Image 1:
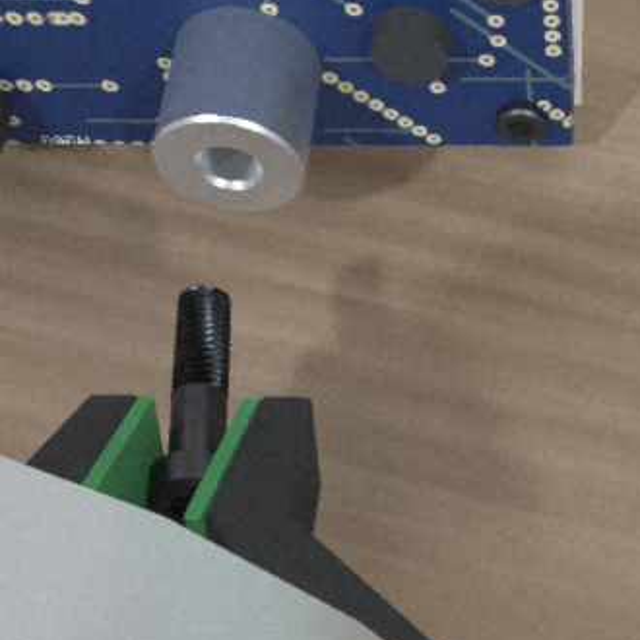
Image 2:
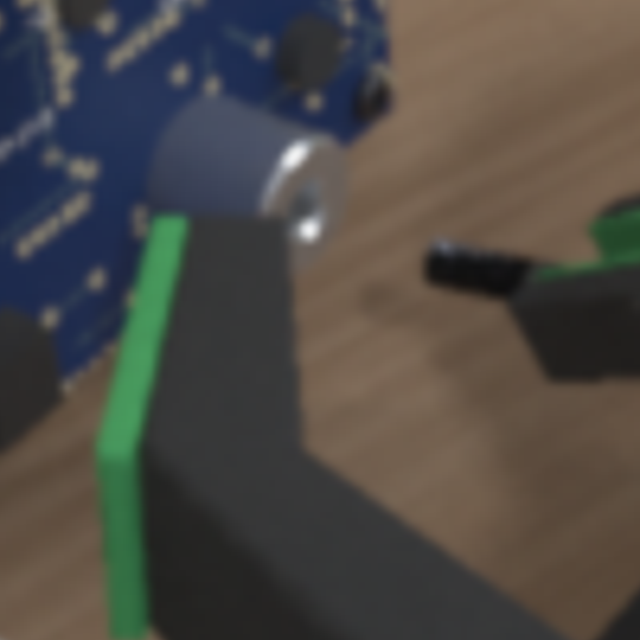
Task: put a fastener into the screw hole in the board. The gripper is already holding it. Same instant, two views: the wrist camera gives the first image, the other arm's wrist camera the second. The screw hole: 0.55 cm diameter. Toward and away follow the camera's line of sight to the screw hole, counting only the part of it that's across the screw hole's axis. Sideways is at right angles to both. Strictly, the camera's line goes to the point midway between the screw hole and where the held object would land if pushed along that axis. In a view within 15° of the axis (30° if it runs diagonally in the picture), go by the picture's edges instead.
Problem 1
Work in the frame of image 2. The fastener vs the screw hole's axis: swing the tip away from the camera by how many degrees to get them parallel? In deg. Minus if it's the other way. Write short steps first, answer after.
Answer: Tip at (433,262)
10 mm back along its center line: (524,281)
If it were straight, that would be at (517,297)
The difference has a component of 1.3 px away from the camera
At about 4.67 px/mm, that's 1.3 / 4.67 = 0.3 mm
Its tail end leans asin(0.3 / 10) = 2° that way, so its tip points toward the camera
Final answer: 2

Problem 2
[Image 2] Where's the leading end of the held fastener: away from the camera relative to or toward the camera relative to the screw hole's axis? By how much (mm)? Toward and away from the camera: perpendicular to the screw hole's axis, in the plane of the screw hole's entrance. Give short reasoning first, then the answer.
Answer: Image 2: tip at (433,262), screw hole at (307,209)
Image 1: tip at (204,300), screw hole at (228,168)
Let g be the gap along the axis, d the offset away from image 2's camera, and s the offset downward in image 2
s ≈ 0.1 mm
In image 2 it looks 13.3 mm out along the axis: 0.85 g + 0.52 d = 13.3
In image 1 it looks 0.1 mm across the axis (right is positive): 0.9 d - 0.44 s = 0.1
Solving: g = 15.5 mm, d = 0.2 mm
Final answer: 0.2 mm away

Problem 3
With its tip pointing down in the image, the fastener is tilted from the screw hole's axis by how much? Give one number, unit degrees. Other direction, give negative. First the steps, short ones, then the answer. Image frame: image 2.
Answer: Tip at (433,262)
10 mm back along its center line: (524,281)
If it were straight, that would be at (517,297)
The difference has a component of 18.0 px up in the image
At about 10.41 px/mm, that's 18.0 / 10.41 = 1.7 mm
Its tail end leans asin(1.7 / 10) = 10° that way, so its tip points down in the image
Final answer: 10
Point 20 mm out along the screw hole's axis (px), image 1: (196,339)
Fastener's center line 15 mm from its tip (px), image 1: (198,432)
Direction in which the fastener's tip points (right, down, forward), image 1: [-0.14, -0.81, 0.57]
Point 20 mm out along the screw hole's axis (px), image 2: (470,276)
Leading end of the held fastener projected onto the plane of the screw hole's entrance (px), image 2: (307,210)
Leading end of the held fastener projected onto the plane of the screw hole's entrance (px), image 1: (229,170)

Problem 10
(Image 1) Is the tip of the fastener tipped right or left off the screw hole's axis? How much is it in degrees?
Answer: 6° left

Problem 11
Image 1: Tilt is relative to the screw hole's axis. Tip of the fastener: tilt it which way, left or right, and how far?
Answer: 6° to the right
